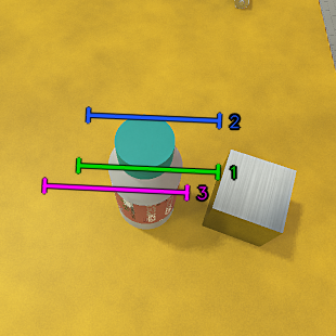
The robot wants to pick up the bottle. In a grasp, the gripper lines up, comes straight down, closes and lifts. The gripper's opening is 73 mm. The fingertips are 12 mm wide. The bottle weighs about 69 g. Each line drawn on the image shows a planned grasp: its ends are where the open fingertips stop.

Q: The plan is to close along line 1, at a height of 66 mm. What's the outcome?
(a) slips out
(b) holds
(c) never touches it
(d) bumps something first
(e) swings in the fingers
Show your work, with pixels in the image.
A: Open fingertips: (78, 165) and (218, 172)
Way in: clear.
The fingers overlap it by 24 mm from their tips.
Width at the pads: 36 mm
Once gripped, the pads press on it about 30° from head-on.
Weight: about 69 g
Center of mass: (145, 180), 3 mm horizontally from the middle of where it's gripped
The pads can hold that.
Answer: b
